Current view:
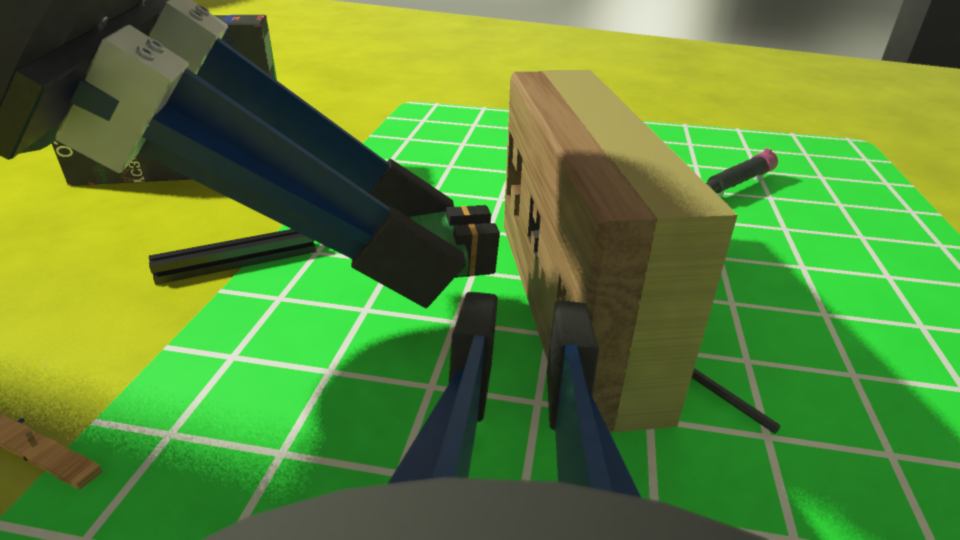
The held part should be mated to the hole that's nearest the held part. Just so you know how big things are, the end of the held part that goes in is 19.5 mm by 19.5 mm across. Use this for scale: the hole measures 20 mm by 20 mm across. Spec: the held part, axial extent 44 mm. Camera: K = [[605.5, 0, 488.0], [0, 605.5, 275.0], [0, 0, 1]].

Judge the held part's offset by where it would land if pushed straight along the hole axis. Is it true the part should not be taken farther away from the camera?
No

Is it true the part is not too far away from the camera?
Yes

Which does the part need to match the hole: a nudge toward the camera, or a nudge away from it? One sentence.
It needs a nudge away from the camera.

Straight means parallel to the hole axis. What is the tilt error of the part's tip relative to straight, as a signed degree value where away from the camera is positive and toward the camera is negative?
+7.1°

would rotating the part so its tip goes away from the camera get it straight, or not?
no

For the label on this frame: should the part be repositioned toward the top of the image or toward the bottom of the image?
Top

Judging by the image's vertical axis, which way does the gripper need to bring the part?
Up

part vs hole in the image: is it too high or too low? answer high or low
low
